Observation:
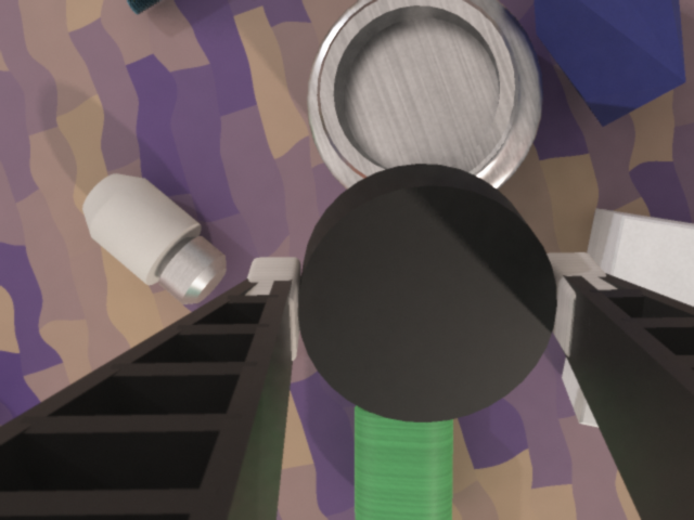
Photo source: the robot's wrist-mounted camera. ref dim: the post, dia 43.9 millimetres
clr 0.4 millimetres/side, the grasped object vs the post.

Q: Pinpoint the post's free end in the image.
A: [415, 91]
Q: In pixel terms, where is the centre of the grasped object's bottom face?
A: [418, 277]
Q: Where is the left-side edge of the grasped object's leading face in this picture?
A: [302, 282]
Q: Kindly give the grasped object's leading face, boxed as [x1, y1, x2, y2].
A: [302, 163, 534, 379]
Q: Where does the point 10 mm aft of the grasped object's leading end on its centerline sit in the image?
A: [423, 296]
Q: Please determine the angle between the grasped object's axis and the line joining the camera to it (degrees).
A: 23°
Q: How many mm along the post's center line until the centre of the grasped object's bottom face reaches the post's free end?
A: Unclear from nearly end-on: roughly 9 to 27 mm. A side view would help.
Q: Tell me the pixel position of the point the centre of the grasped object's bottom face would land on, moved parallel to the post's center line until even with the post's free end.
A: [424, 269]
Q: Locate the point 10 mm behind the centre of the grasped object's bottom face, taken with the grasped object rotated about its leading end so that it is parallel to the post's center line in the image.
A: [414, 283]
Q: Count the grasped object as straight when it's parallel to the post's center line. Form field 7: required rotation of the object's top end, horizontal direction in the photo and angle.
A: Left, 10°
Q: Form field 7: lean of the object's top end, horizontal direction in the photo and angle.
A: Right, 10°
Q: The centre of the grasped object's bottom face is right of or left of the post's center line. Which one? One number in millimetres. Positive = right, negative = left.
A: 2.4
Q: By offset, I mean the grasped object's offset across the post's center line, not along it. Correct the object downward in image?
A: No
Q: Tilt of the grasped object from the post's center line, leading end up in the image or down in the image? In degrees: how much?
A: up, 14°
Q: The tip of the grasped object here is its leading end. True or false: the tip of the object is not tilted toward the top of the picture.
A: False
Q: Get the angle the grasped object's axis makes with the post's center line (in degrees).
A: 18°
